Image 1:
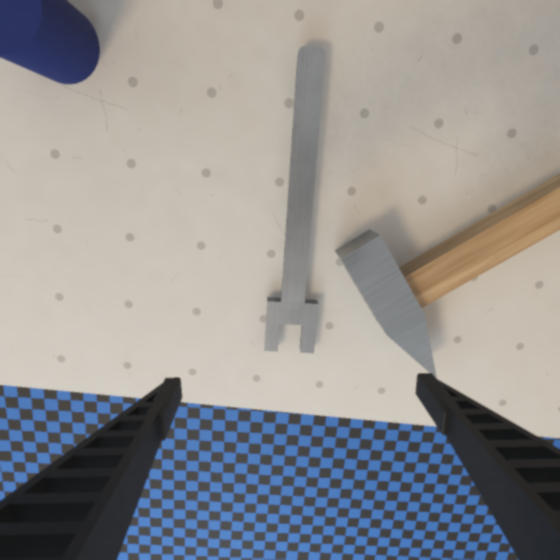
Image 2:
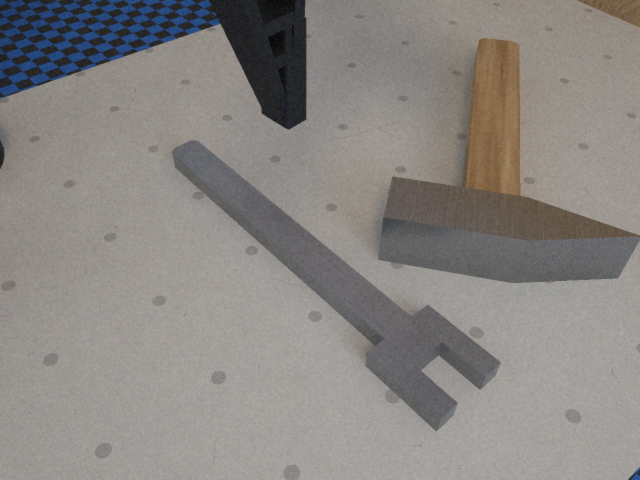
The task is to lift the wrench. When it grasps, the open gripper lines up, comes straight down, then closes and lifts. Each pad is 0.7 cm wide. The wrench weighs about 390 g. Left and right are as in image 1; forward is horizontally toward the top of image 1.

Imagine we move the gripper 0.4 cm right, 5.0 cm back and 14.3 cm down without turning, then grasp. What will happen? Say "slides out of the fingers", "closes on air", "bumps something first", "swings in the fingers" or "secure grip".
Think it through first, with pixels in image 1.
Open fingertips: (231, 348) and (352, 346)
Their height above the table: 0.7 cm
Way in: clear.
The fingers overlap it by 0.4 cm from their tips.
Width at the pads: 4.0 cm
Once gripped, the pads press on it head-on.
Weight: about 390 g
Center of mass: (298, 227), 9.8 cm horizontally from the middle of where it's gripped
That's more twist than the pads can resist.
Answer: swings in the fingers
